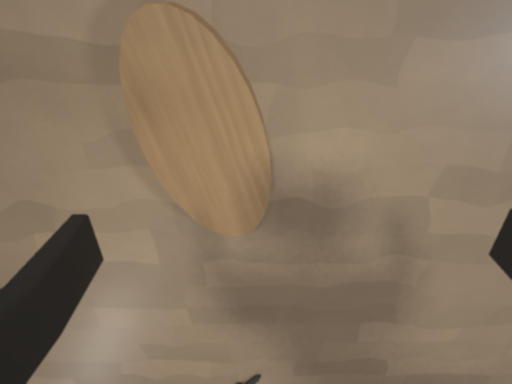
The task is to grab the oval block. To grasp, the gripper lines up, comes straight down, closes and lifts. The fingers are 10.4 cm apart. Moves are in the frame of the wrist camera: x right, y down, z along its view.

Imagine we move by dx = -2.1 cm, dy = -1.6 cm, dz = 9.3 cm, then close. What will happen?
It's held firmly, and lifts cleanly.

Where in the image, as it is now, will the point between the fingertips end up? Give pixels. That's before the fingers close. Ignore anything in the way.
(235, 184)
